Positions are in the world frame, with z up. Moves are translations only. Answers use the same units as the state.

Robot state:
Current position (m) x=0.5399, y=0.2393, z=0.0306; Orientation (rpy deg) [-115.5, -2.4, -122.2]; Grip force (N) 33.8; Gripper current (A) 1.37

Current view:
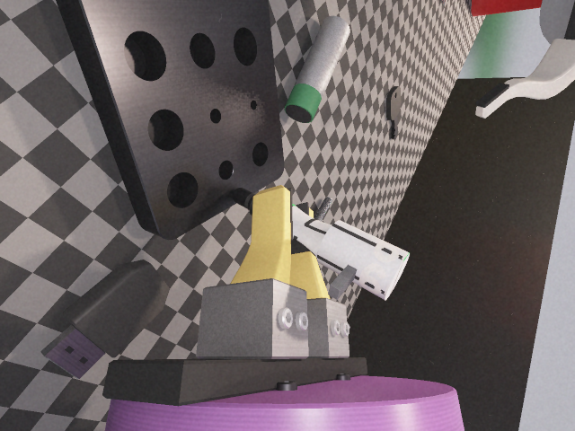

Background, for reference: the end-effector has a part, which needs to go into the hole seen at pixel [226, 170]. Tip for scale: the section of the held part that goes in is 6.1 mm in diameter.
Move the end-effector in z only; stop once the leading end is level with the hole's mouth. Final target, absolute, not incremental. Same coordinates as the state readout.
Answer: x=0.5399, y=0.2393, z=0.0299
